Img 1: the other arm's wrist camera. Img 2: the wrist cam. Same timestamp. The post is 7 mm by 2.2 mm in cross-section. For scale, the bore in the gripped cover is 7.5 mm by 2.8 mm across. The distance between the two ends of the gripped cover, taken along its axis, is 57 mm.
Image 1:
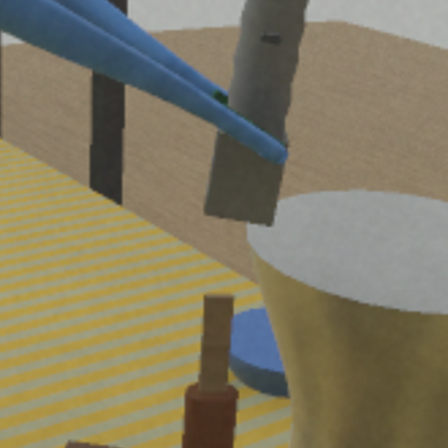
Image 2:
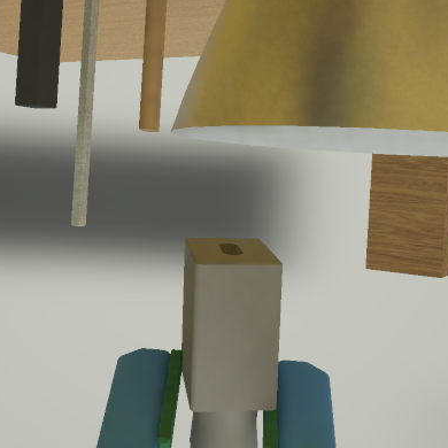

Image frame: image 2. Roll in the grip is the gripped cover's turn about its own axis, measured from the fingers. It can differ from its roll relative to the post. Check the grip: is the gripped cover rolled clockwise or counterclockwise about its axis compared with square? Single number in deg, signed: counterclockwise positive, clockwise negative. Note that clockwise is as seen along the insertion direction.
-9

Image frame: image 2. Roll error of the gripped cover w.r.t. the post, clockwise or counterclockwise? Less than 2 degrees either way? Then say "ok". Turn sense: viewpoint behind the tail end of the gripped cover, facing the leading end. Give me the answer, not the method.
clockwise

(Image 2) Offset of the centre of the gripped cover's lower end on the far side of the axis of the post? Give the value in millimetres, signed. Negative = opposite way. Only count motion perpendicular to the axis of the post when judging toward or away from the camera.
+4

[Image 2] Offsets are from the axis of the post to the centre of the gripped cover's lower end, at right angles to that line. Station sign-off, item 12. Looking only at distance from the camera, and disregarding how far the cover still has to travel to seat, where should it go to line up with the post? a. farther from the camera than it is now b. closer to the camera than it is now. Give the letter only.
b

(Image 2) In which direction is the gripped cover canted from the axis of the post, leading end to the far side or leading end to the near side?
near side

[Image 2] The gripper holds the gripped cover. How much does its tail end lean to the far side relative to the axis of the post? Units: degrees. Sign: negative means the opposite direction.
+6

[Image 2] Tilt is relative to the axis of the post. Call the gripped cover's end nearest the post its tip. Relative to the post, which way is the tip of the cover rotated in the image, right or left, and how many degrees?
Left, 2 degrees

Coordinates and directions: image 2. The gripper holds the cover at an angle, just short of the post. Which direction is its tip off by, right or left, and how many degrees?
Left, 2 degrees
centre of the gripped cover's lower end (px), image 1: (238, 213)
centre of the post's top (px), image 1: (219, 295)
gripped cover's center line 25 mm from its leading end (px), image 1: (257, 109)
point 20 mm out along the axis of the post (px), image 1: (225, 212)
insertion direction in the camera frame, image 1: [-0.04, 0.89, 0.45]
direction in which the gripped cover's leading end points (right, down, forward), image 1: [-0.14, 0.90, 0.42]
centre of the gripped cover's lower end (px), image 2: (230, 249)
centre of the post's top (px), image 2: (149, 130)
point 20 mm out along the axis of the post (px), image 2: (140, 281)
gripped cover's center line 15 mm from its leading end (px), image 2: (226, 353)
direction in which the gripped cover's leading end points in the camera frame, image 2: [0.03, -0.99, -0.10]
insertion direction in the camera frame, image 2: [0.06, -1.00, 0.01]
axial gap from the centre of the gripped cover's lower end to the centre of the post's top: 15 mm
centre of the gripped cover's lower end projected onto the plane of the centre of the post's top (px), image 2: (237, 137)
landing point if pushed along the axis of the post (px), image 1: (233, 275)
